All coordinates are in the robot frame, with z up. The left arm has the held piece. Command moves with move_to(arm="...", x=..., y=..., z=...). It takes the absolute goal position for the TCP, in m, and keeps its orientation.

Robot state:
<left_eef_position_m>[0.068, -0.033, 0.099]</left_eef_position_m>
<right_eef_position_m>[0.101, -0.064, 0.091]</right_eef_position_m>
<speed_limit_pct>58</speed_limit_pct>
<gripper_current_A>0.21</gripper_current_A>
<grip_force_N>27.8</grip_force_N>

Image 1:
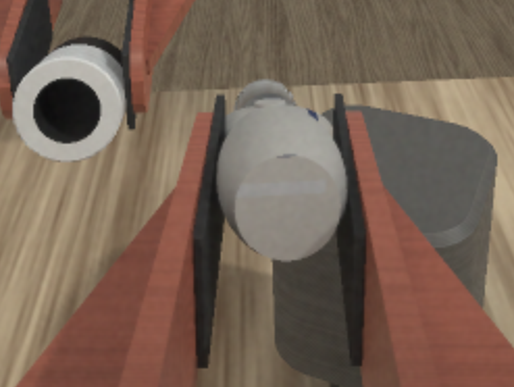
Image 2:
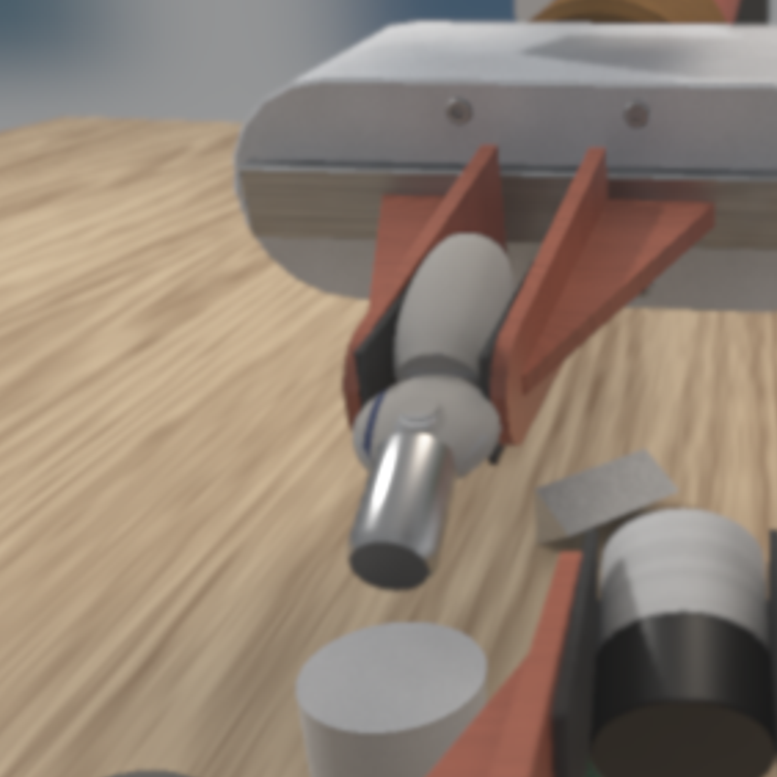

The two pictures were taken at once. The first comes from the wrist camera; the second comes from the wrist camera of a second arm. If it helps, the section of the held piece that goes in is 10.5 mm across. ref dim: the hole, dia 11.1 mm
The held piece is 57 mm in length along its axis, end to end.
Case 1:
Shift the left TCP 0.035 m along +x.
move_to(arm="left", x=0.103, y=-0.033, z=0.099)
